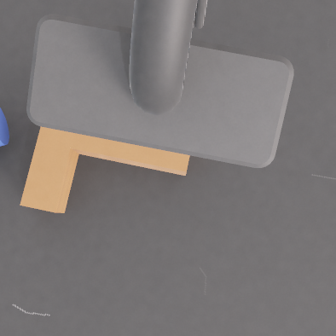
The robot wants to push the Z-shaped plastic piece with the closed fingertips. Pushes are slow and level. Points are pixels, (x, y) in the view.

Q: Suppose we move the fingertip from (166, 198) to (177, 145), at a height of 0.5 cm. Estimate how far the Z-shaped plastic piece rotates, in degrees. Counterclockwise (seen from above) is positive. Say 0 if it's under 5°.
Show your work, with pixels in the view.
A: In the view, it goes mostly up.
The center of mass is at (117, 142).
The push's line passes right of the center of mass.
Pushing up, right of the center of mass, turns it counterclockwise.
Answer: 21
